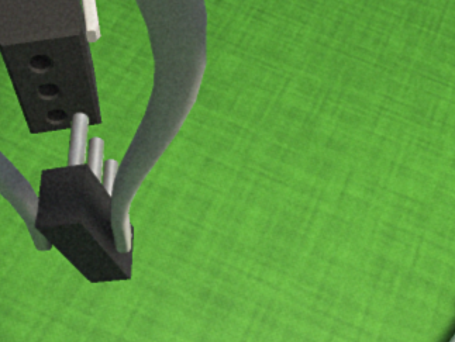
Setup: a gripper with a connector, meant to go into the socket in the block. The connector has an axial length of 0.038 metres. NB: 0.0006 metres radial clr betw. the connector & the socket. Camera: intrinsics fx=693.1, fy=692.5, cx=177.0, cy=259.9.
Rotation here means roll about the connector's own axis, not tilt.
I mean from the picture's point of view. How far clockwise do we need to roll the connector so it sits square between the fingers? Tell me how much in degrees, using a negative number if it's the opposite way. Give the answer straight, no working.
16
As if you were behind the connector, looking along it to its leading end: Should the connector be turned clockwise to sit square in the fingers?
Yes
